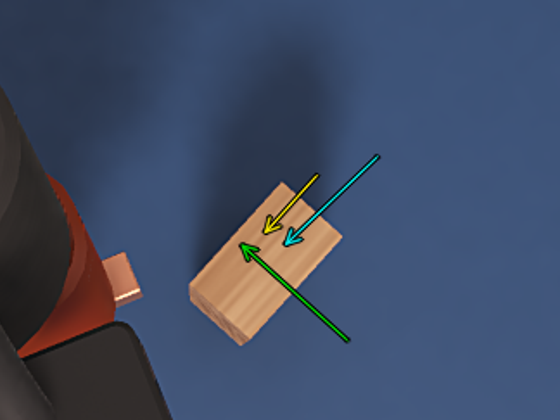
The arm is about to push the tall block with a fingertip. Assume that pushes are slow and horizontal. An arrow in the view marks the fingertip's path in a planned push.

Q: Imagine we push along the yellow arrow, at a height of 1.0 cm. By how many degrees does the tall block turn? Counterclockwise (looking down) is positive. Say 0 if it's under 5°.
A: 11
